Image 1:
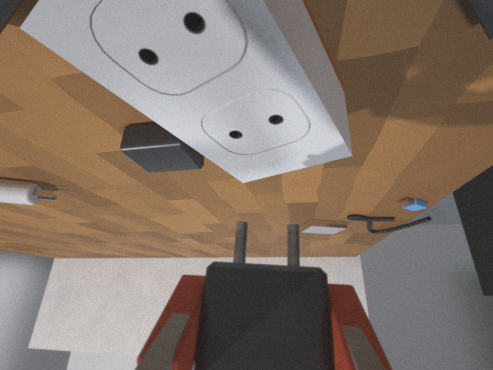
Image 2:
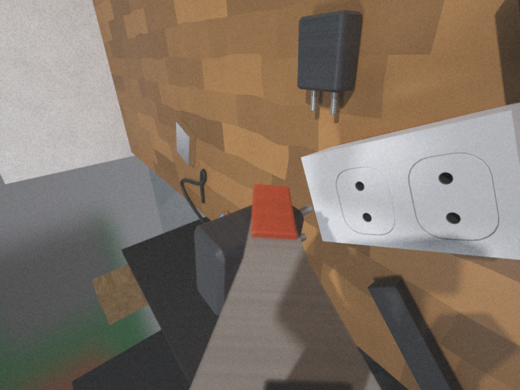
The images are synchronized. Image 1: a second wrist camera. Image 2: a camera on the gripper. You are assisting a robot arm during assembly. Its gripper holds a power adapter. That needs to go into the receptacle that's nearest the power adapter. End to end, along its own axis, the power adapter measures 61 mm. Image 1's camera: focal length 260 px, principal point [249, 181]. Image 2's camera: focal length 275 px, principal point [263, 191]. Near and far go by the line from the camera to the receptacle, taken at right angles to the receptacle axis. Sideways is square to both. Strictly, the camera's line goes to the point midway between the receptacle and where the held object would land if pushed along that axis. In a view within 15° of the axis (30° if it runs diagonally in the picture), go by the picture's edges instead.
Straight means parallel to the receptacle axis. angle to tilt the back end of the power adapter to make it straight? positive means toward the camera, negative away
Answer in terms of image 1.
+2°

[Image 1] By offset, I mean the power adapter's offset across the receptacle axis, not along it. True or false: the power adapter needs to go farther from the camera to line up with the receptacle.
False

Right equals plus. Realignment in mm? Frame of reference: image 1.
-6.7 mm

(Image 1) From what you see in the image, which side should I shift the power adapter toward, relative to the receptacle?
The left
